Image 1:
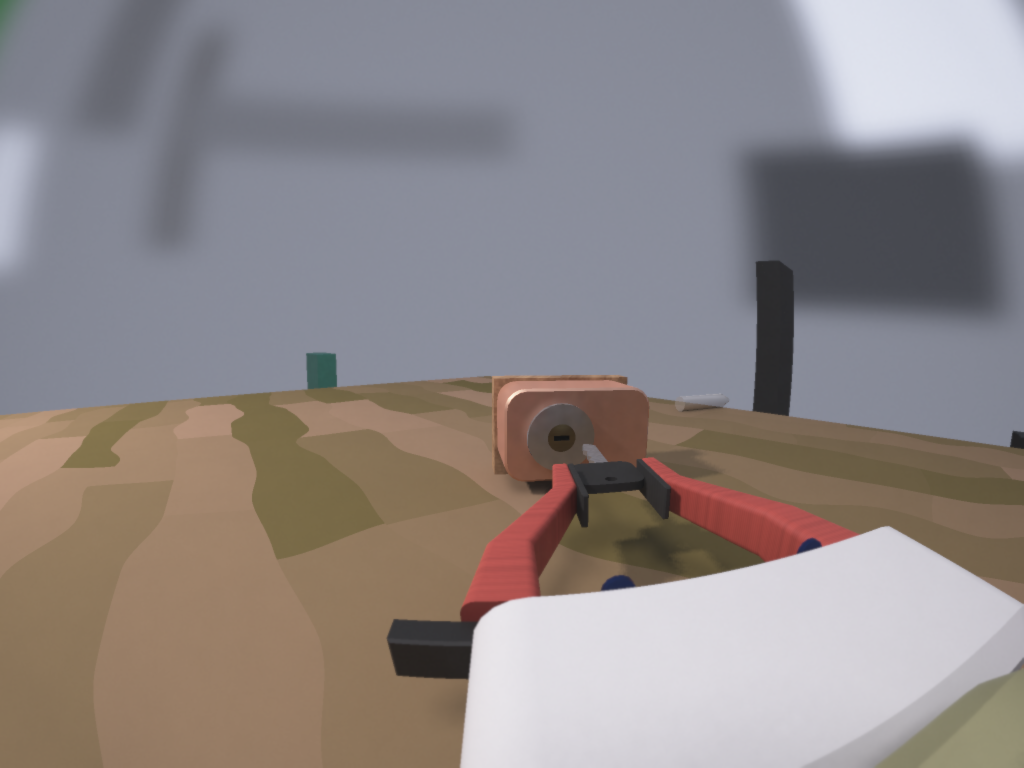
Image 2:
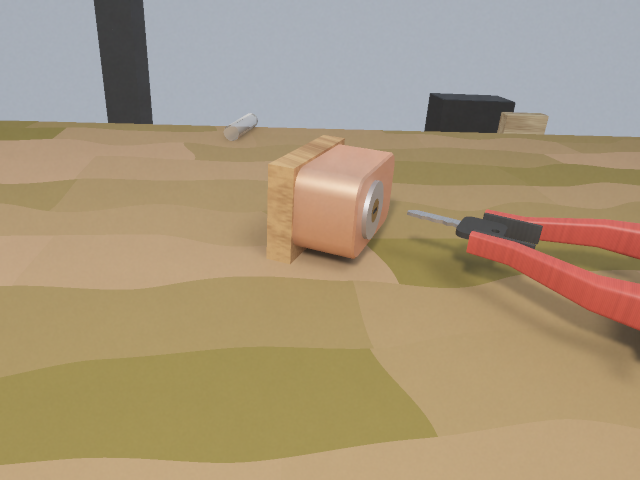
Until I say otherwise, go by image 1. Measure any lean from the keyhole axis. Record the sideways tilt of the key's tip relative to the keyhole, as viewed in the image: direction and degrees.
Right, 7°
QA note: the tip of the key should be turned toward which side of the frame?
Left
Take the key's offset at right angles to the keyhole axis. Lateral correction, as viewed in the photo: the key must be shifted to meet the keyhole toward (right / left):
Left
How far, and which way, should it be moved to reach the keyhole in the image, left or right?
6.2 mm left
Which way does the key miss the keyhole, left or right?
right
